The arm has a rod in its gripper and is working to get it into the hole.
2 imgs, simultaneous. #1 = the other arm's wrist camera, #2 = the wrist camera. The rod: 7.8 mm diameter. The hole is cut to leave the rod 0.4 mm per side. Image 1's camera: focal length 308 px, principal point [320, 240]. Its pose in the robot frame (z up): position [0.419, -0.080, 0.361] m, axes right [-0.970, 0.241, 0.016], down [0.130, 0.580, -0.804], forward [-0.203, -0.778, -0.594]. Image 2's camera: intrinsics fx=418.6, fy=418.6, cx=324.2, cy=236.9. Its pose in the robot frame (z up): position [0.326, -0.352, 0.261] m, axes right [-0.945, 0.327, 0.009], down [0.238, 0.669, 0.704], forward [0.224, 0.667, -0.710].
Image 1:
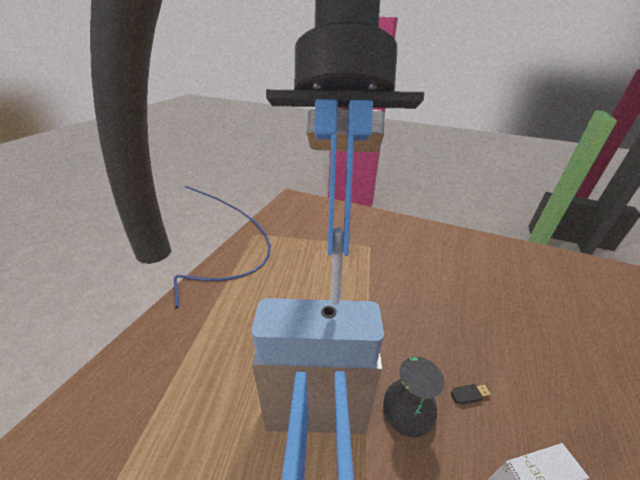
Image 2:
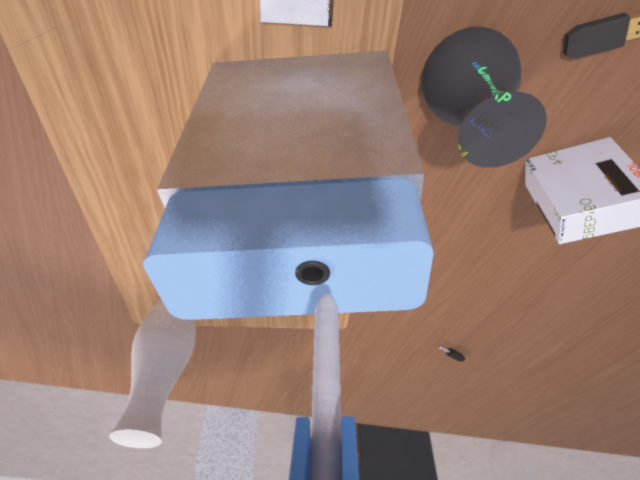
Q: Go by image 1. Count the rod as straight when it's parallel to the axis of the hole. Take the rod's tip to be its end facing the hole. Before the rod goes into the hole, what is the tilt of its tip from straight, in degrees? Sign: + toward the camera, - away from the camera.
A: +6°
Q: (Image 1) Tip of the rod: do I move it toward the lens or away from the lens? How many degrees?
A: Away from the lens, 6°
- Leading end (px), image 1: [335, 302]
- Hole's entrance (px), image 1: [328, 311]
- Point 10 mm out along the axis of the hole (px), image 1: [329, 302]
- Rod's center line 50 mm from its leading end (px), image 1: [337, 250]
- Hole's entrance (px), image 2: [312, 275]
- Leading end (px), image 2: [326, 298]
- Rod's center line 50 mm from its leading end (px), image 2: [326, 446]
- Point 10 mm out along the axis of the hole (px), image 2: [312, 297]
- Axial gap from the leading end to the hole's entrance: 11 mm
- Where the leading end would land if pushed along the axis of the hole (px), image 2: [326, 274]
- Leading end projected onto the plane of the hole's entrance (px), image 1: [334, 311]
